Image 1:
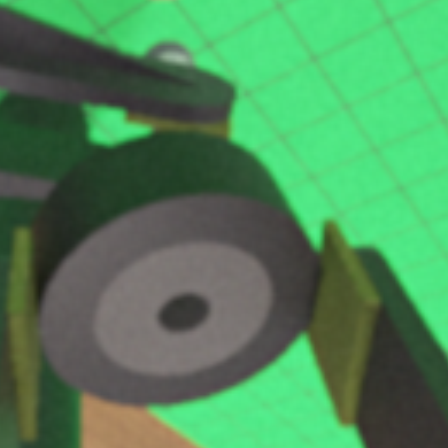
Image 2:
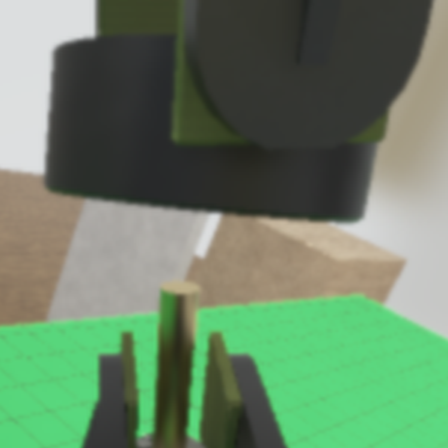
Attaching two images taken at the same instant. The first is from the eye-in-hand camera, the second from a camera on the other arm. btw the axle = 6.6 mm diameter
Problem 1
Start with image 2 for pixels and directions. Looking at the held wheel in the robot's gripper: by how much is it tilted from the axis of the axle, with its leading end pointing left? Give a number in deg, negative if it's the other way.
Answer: 3

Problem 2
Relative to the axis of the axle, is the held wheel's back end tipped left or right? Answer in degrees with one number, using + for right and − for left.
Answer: 3

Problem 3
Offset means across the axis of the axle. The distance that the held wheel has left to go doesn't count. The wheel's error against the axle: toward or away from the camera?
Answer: Toward

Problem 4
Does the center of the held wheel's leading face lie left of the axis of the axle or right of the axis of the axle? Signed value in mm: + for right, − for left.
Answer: 2

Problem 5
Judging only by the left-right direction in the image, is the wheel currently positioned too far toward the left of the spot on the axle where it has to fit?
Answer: No

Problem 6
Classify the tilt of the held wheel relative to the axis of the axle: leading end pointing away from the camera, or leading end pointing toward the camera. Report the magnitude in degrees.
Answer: 9 deg toward

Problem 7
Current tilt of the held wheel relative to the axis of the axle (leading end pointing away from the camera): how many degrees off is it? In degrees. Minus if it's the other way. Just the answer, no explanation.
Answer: -9
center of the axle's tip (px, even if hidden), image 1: (201, 197)
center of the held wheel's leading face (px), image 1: (157, 239)
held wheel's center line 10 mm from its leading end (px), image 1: (171, 277)
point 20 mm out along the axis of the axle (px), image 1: (216, 256)
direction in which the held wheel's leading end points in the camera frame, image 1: [-0.17, -0.62, 0.76]
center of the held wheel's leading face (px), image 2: (198, 205)
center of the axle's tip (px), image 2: (179, 287)
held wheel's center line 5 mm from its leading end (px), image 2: (203, 169)
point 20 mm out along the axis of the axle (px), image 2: (187, 164)
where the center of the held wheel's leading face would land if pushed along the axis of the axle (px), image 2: (191, 307)
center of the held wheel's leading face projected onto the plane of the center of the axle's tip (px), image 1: (150, 194)

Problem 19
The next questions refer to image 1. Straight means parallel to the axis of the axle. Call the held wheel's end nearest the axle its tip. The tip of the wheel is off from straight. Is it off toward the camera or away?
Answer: toward
